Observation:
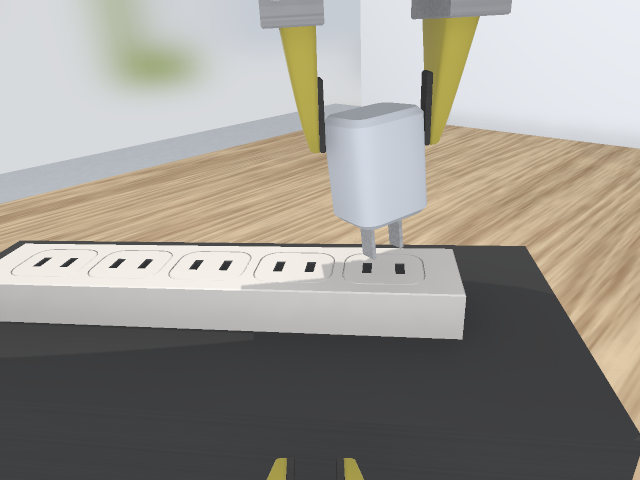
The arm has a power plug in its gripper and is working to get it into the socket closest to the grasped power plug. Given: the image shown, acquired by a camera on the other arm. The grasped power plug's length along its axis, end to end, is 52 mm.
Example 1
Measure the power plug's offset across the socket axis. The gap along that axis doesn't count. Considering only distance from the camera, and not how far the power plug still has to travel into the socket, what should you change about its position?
Move it farther from the camera

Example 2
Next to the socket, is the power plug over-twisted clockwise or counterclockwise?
counterclockwise

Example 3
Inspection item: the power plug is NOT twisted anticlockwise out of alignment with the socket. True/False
False

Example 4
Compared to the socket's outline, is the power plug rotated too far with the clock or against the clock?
against

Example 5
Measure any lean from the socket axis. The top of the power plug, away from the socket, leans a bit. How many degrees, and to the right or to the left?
4° to the left

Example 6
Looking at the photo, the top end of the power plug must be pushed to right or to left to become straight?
right

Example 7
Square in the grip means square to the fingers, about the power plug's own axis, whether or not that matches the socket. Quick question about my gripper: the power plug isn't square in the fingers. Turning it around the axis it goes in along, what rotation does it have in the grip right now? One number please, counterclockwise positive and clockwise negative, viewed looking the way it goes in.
26°

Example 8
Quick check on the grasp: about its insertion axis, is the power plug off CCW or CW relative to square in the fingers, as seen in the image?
CCW
